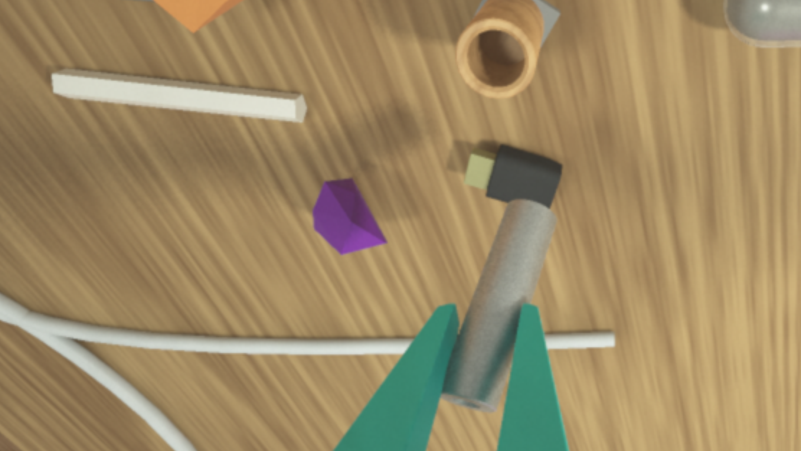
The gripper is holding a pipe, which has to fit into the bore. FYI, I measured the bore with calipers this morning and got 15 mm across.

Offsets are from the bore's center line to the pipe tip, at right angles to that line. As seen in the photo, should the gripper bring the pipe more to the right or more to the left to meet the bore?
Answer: It should bring it more to the left.

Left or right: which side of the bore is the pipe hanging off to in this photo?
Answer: right

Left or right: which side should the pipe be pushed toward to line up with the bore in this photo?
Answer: left

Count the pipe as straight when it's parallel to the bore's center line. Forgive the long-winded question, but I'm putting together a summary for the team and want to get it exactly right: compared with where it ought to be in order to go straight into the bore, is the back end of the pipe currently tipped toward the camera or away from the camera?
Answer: Away

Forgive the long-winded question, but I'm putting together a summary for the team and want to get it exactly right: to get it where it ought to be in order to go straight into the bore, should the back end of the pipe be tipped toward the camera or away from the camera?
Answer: Toward

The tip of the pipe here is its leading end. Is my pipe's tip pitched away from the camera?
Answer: No.

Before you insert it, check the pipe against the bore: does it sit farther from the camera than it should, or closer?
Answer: Farther

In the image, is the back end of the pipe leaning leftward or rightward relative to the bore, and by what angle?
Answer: Leftward, 6°

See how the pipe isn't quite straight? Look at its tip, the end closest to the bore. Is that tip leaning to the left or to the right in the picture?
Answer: Right

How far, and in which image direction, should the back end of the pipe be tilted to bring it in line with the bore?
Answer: 6° to the right
